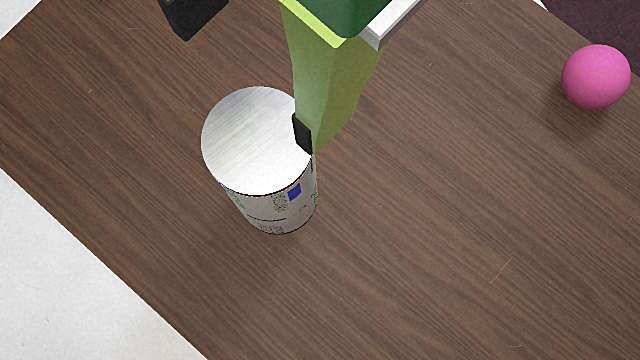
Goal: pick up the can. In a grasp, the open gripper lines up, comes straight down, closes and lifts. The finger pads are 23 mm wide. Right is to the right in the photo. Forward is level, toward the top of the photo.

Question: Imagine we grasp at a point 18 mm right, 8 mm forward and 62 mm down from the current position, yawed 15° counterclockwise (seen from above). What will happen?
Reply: It slips out as the fingers close.
